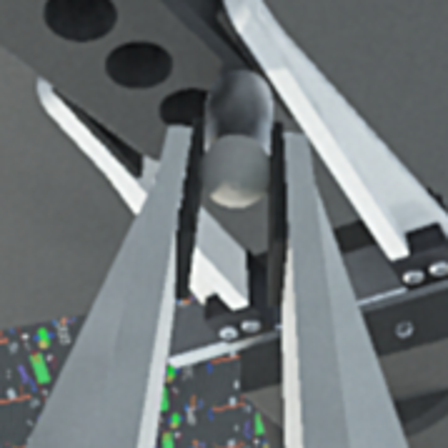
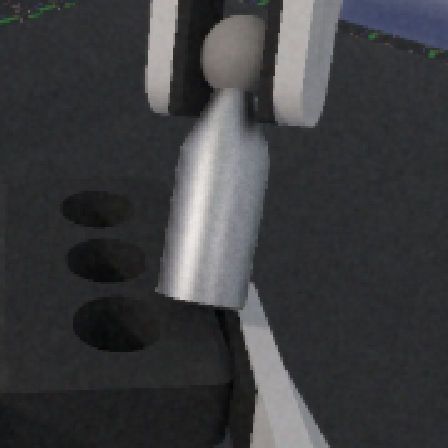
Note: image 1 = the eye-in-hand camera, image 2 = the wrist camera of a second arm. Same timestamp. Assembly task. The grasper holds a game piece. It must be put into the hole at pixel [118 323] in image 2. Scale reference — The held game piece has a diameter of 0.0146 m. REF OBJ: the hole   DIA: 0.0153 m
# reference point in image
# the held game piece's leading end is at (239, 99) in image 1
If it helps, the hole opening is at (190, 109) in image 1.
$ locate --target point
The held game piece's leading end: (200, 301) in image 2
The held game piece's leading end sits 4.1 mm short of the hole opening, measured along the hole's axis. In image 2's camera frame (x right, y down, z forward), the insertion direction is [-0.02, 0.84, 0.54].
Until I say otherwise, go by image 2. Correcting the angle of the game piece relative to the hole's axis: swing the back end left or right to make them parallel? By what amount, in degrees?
5° left
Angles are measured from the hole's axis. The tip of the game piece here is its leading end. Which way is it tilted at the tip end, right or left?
left
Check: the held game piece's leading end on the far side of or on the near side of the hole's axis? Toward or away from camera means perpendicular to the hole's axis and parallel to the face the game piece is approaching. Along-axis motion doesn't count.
Far side
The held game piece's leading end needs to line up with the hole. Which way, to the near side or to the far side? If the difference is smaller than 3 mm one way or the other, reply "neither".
neither
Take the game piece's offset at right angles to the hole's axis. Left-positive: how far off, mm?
-13 mm
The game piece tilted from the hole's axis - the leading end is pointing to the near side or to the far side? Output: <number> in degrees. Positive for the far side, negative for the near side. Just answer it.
-30
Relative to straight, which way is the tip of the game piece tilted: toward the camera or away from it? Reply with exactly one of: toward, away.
toward
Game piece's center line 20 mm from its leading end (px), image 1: (238, 131)
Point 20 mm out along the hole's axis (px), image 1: (195, 178)
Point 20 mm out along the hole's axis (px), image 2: (123, 216)
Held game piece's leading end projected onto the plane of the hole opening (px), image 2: (197, 322)
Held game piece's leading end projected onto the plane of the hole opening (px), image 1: (238, 86)
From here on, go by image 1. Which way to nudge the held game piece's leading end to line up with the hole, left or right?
Left
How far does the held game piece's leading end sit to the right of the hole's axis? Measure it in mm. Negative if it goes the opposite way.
12
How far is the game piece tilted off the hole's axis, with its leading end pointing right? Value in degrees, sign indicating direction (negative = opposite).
5
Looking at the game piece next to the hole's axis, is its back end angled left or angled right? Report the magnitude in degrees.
5° left
